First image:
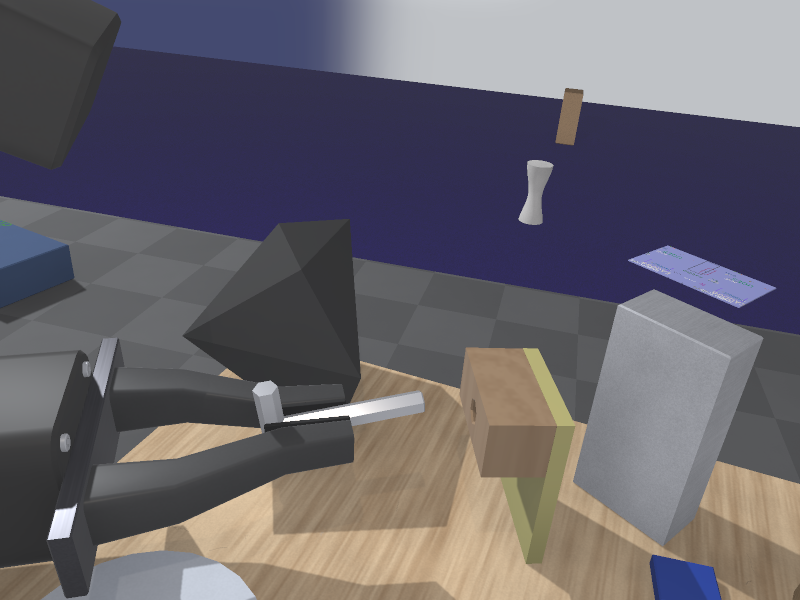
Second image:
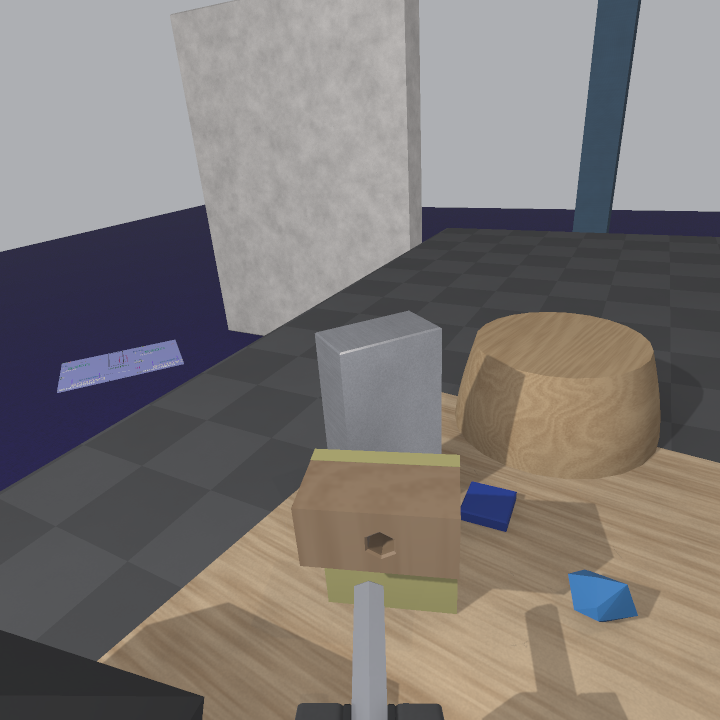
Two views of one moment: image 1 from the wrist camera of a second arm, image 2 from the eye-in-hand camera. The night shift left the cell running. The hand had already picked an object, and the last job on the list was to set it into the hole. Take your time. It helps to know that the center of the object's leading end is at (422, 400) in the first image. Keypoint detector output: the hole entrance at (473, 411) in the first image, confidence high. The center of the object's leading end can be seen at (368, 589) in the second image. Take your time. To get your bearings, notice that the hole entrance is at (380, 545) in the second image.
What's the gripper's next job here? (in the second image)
Swing the object's back end 9.4° left and 6.6° to the near side, pivoting on its leading end. Twist it 3.4° counterclockwise, as seen from its back end. Move the object 1.0 mm right and 4.2 mm to the far side. Then push it straight in.
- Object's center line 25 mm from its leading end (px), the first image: (351, 414)
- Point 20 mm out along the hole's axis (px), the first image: (416, 411)
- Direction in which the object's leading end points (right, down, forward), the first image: [0.97, -0.17, 0.15]
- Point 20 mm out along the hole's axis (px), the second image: (369, 608)
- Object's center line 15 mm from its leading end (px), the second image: (369, 653)
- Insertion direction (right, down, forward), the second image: [0.16, -0.43, 0.89]
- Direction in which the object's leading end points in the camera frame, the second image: [0.01, -0.55, 0.84]
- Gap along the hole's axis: 18.3 mm
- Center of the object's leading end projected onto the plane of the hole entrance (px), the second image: (378, 533)
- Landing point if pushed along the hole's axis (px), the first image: (474, 401)
